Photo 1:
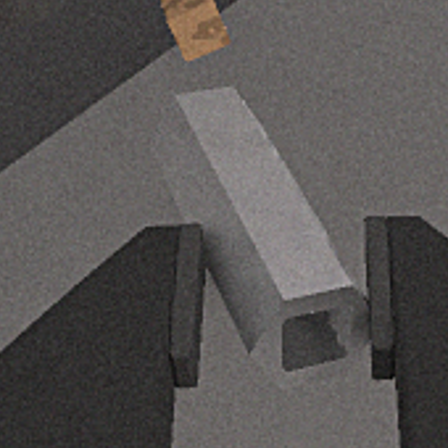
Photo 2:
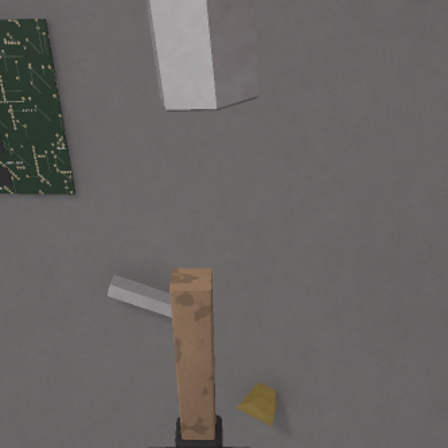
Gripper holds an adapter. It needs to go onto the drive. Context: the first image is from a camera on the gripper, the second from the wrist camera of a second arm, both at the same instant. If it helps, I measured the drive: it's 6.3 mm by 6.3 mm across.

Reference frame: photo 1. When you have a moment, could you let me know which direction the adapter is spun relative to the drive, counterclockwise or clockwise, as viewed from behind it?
Clockwise
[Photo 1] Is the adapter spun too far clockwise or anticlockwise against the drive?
clockwise
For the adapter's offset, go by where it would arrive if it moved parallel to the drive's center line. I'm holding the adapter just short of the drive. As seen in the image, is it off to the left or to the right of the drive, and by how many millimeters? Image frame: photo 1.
To the left, 3.4 mm
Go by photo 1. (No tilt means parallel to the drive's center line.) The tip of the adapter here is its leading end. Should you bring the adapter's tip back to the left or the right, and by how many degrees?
The right, 6°
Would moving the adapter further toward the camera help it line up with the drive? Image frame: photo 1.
No
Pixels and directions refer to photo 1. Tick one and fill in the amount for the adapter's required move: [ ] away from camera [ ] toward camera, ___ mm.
Away from camera, 0.9 mm
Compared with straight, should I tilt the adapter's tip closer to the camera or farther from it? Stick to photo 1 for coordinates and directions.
Farther from the camera.
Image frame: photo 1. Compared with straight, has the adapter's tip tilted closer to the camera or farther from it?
Closer to the camera.
